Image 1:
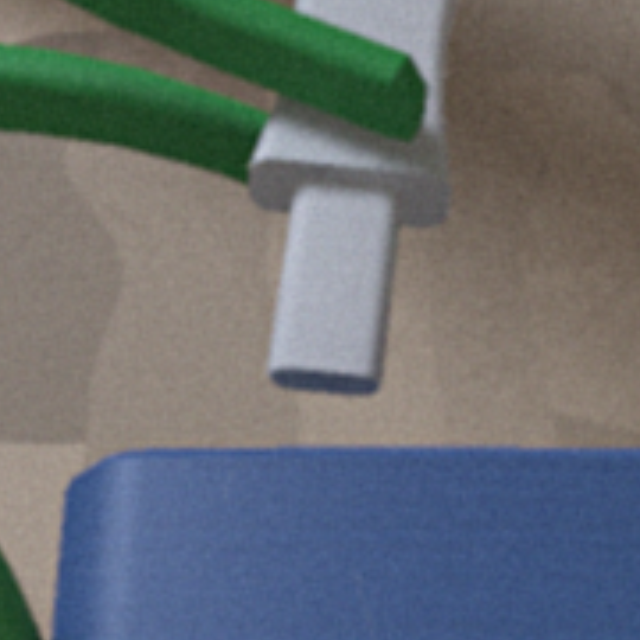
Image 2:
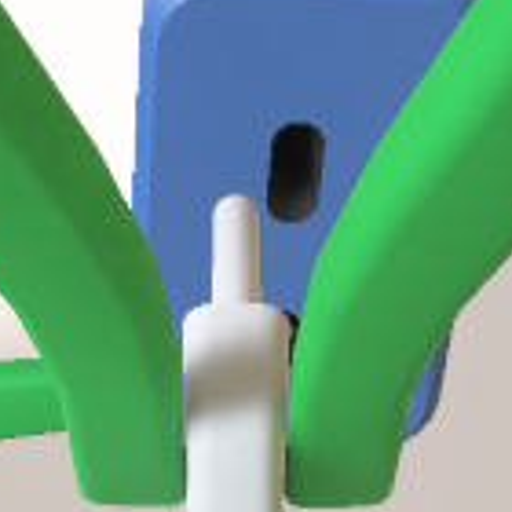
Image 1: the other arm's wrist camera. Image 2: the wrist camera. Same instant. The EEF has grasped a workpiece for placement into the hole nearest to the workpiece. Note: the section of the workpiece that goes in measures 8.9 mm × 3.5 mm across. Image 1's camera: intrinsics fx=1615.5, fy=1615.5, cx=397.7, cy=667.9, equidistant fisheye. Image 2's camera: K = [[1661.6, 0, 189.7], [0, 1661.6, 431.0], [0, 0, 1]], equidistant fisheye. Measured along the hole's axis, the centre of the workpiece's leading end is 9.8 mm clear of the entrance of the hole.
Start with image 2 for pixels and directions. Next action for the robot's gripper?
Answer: Tilt the workpiece's tail end 5° toward the viewer, pivoting on its leading end. Roll it 4° clockwise, as seen from its tail end. Shift the workpiece 5 mm to the right. Then slide it straight in.
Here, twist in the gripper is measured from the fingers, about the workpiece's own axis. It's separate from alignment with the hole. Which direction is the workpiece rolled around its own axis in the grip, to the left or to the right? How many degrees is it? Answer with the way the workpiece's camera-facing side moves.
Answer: 0°
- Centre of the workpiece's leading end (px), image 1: [324, 382]
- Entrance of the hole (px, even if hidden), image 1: [313, 525]
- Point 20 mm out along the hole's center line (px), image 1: [319, 310]
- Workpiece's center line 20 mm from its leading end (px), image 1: [351, 179]
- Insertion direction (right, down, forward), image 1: [0.00, 0.93, -0.37]
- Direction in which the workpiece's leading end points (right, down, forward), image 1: [-0.09, 0.93, -0.36]
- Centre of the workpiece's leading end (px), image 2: [236, 238]
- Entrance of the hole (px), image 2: [295, 173]
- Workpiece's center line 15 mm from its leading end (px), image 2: [236, 362]
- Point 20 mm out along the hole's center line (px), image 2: [307, 305]
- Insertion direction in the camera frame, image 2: [0.01, -0.62, 0.78]
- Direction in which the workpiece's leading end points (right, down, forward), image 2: [0.02, -0.69, 0.73]
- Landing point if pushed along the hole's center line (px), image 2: [235, 178]
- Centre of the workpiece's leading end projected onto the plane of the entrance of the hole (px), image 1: [321, 494]
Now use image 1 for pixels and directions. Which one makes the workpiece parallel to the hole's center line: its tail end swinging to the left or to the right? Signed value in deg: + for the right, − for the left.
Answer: -5
